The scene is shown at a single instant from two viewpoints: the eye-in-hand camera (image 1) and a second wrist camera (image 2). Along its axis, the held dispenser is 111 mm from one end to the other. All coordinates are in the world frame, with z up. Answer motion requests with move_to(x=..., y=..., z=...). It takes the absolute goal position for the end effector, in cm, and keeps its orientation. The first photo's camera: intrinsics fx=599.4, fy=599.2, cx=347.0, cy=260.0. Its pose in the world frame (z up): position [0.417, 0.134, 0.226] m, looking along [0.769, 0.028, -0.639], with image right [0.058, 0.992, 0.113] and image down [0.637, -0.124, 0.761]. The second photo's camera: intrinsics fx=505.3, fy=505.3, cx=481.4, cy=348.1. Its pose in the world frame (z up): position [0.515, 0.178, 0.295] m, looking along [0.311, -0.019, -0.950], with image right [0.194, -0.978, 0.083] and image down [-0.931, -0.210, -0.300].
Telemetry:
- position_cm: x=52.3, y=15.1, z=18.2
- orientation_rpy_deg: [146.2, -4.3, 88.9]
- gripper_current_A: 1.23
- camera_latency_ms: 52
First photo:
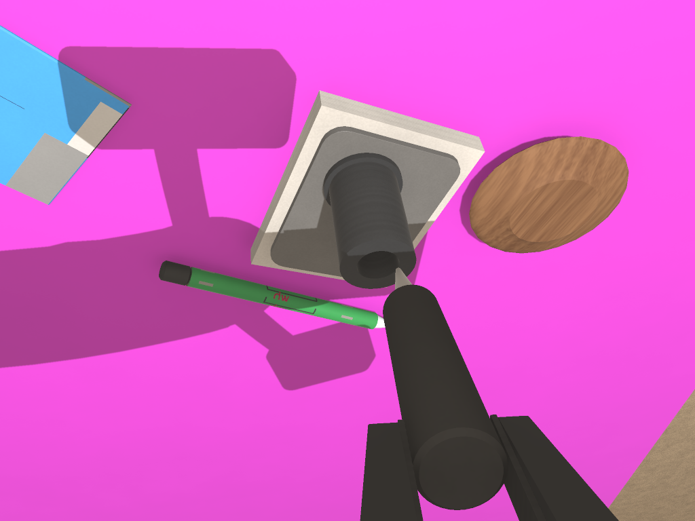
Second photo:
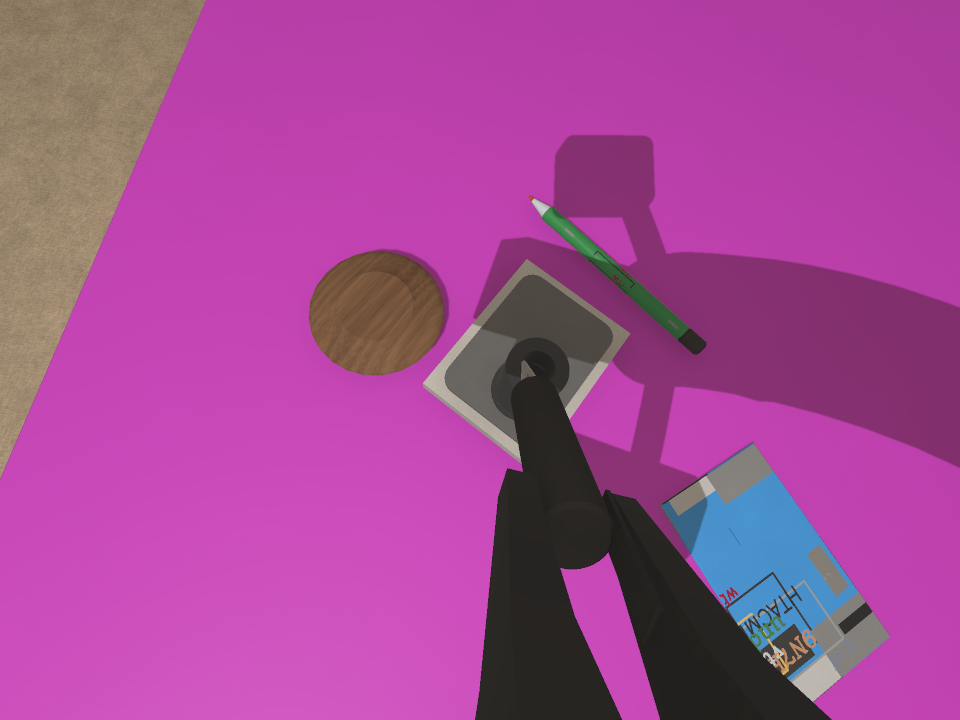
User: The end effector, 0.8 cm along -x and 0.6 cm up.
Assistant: move_to(x=51.5, y=15.1, z=18.8)
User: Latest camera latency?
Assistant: 52 ms
